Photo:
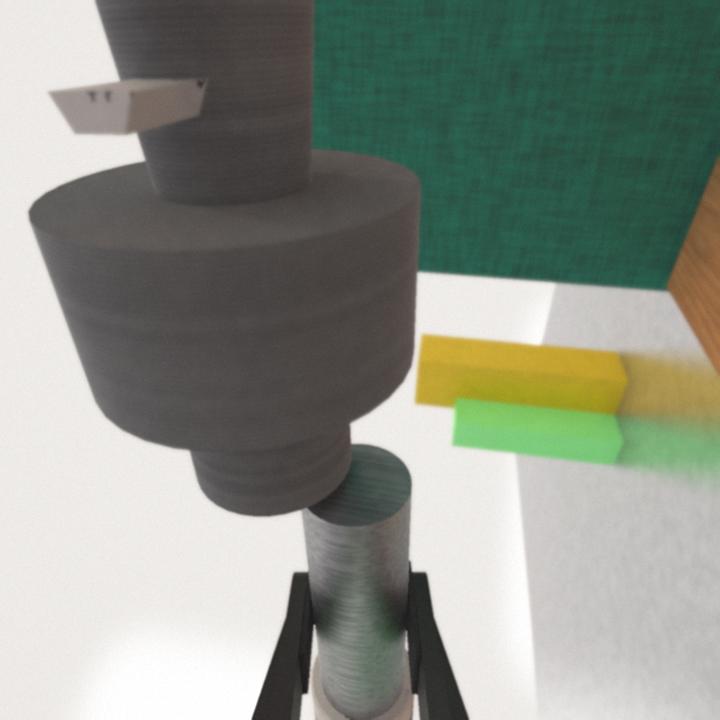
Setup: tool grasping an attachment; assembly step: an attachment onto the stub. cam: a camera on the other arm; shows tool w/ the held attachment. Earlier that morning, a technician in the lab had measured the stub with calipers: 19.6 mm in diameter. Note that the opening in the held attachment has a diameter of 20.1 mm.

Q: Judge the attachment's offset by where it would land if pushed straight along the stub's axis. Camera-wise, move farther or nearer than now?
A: Nearer
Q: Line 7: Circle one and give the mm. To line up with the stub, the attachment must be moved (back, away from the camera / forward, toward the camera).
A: Forward, toward the camera, 6.3 mm
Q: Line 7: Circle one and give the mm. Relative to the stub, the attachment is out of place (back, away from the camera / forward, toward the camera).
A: Back, away from the camera, 6.3 mm
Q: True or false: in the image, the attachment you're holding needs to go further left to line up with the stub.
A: False
